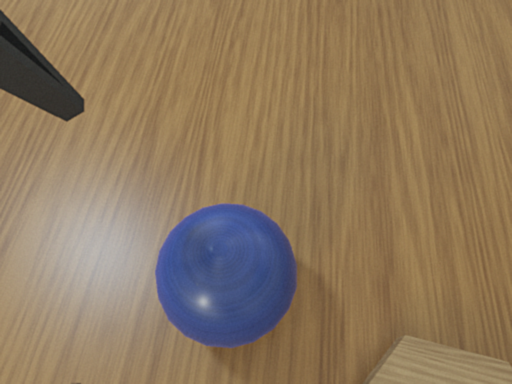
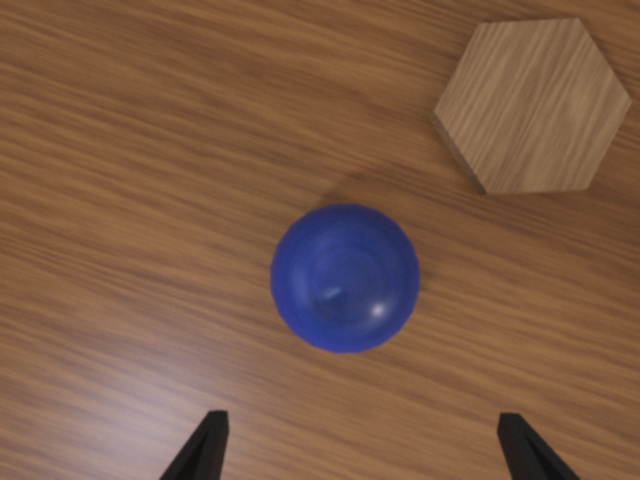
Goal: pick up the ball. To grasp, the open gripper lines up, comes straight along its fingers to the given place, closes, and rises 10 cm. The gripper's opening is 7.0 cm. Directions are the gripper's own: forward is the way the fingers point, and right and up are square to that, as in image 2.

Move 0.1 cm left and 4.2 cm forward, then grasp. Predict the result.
The fingers miss it, and close on air.

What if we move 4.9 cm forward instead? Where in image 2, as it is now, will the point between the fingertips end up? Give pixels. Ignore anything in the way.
(354, 316)

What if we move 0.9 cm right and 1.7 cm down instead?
(393, 469)
